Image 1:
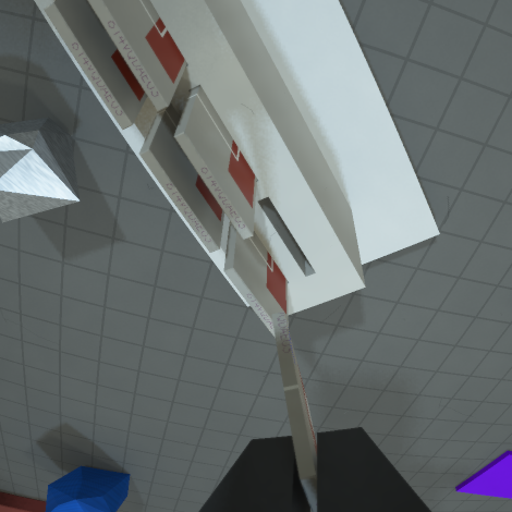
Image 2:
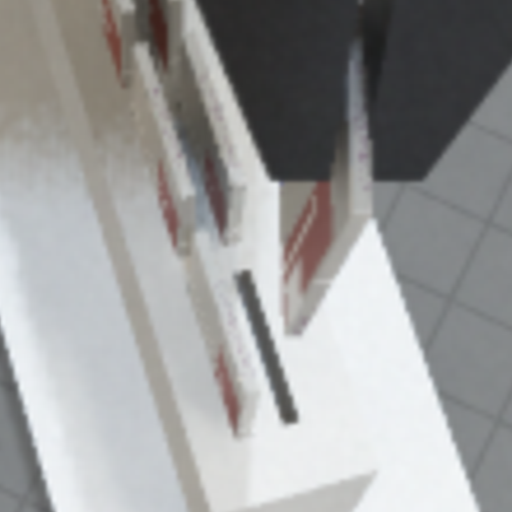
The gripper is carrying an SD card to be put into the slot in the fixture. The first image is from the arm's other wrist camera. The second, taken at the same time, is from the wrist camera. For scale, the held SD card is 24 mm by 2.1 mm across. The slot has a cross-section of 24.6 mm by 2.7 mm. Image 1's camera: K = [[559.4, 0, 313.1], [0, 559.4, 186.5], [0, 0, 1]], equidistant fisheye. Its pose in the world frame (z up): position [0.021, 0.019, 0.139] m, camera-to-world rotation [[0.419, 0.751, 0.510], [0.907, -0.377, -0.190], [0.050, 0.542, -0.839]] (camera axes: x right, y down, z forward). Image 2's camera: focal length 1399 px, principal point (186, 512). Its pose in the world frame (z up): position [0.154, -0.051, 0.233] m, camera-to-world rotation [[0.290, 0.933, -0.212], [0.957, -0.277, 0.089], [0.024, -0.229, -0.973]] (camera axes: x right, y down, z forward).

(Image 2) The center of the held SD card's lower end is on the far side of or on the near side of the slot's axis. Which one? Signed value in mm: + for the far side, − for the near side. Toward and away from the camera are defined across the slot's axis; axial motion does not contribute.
0.1

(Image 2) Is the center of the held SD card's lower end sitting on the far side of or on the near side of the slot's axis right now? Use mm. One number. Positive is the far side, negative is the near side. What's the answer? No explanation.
0.1

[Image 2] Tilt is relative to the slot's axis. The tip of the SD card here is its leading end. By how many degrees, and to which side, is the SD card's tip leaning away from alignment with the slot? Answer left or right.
6 degrees, left

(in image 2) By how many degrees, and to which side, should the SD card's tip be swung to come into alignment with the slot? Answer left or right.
6 degrees, right

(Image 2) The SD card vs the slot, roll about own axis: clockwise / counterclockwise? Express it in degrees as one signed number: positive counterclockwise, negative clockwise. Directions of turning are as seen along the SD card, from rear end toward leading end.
-16

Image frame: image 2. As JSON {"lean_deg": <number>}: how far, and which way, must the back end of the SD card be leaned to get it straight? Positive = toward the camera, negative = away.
{"lean_deg": 4}
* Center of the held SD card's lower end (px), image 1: (290, 359)
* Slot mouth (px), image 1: (288, 239)
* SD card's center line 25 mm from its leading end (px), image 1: (313, 476)
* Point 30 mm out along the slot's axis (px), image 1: (290, 338)
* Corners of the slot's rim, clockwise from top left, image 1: (257, 201), (268, 196), (316, 272), (305, 276)
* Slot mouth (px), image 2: (266, 346)
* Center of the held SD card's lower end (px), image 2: (288, 246)
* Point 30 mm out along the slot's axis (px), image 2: (285, 264)
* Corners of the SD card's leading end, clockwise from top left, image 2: (277, 157), (293, 158), (300, 338), (283, 338)
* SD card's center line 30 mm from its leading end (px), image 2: (352, 115)
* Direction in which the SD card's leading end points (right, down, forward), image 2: [-0.15, 0.26, 0.95]
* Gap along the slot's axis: 35.2 mm
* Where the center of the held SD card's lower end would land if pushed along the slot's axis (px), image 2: (265, 346)
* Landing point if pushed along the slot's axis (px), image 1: (287, 238)
